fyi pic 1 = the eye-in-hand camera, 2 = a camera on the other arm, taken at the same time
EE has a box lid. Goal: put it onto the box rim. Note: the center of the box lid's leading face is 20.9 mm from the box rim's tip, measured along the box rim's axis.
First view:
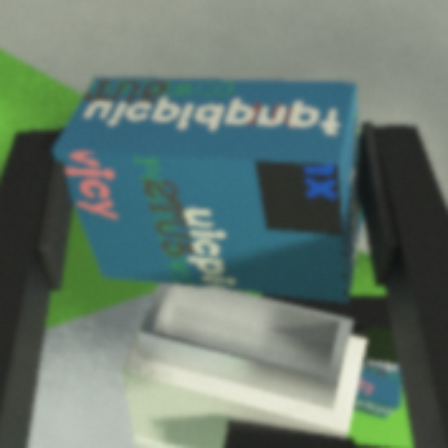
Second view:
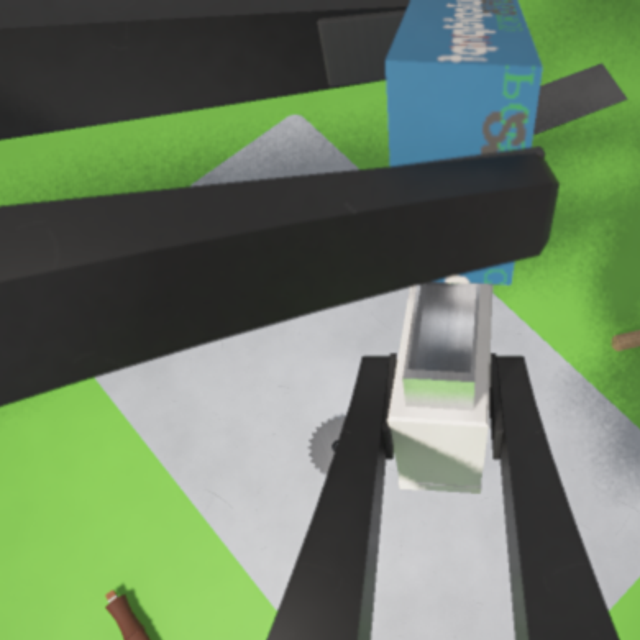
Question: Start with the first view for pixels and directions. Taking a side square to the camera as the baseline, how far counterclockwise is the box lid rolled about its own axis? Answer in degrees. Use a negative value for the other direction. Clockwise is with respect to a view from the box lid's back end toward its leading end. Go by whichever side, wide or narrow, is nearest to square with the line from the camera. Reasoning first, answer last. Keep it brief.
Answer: Across its leading end, its midline runs from [120, 239] to [356, 260]
Square to the camera, that would run from [113, 275] to [352, 223]
So it's rolled about 23° clockwise
=> -23
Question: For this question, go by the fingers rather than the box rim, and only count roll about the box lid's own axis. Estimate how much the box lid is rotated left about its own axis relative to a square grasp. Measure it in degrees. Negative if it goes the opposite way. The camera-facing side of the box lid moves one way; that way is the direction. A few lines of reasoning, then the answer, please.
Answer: Across its leading end, its midline runs from [120, 239] to [356, 260]
Square in the fingers, that would run from [114, 262] to [356, 235]
So it's rolled about 15° left
=> +15
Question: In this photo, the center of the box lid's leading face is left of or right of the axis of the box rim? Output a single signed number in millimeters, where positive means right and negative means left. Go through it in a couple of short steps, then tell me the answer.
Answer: Leading end at [232, 249], box rim at [246, 325]
Gap along the axis ≈ 20.9 mm
Pushed straight on, it lands at [232, 314]
Its miss has a component of 14.3 px left
Scale that way ≈ 5.09 px/mm
Offset = 14.3 / 5.09 = 2.8 mm
=> -2.8
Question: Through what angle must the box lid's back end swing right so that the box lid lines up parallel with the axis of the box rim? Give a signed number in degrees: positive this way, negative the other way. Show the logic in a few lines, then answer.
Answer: Leading end at [232, 249]
30 mm back along its center line: [204, 119]
If it were straight, that would be at [234, 126]
The difference has a component of 30.1 px left
At about 6.59 px/mm, that's 30.1 / 6.59 = 4.6 mm
Its back end leans asin(4.6 / 30) = 9° that way, so its leading end points right
=> +9
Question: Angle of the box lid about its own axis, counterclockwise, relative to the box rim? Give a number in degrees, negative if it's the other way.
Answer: +3
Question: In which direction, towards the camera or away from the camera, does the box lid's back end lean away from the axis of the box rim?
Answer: away
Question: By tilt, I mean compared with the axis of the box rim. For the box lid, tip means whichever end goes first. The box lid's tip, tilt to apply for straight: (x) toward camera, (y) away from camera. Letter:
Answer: y
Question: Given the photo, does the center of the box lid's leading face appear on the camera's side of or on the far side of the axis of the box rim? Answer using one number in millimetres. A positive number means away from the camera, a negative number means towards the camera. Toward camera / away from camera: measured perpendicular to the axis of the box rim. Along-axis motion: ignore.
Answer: +2.5
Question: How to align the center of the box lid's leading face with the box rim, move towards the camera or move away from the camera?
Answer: towards
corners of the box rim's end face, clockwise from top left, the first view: [163, 273], [353, 320], [339, 384], [138, 331]
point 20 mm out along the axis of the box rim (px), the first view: [248, 264]
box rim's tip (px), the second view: [445, 308]
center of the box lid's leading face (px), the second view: [455, 219]
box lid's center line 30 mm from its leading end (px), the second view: [464, 29]
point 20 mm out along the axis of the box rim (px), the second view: [445, 233]
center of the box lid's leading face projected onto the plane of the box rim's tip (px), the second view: [454, 298]
